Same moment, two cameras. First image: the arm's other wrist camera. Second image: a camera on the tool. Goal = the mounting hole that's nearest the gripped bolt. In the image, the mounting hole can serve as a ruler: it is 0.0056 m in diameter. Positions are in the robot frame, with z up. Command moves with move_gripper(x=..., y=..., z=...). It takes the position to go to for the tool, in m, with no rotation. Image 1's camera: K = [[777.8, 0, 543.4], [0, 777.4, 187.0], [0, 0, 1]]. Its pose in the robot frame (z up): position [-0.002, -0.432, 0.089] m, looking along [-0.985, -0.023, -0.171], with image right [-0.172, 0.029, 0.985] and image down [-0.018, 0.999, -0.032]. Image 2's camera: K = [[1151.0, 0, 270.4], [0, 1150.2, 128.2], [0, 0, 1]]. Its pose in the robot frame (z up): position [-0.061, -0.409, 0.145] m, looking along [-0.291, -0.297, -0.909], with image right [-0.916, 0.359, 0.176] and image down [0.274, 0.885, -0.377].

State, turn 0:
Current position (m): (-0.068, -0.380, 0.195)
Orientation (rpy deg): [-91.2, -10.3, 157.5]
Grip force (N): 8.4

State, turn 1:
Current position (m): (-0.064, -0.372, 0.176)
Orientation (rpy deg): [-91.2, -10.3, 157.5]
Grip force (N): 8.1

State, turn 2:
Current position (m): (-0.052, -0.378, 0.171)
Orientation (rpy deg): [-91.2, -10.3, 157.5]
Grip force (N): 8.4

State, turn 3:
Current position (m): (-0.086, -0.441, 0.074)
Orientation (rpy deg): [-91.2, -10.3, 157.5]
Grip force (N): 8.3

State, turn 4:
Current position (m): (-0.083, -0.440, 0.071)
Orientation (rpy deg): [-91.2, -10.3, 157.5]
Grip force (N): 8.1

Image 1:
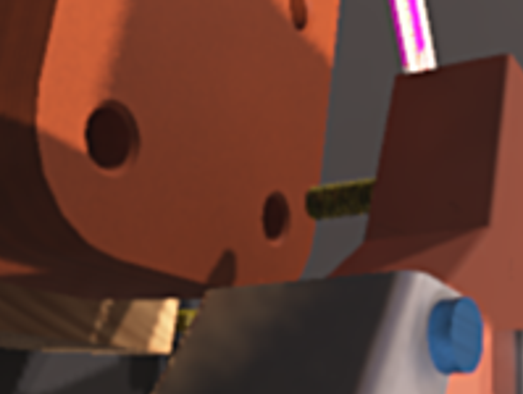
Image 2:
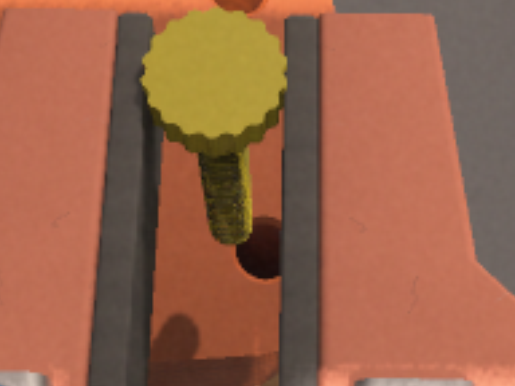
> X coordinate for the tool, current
-0.083 m
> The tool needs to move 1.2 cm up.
move_gripper(x=-0.083, y=-0.440, z=0.083)
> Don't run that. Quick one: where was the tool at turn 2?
(-0.052, -0.378, 0.171)
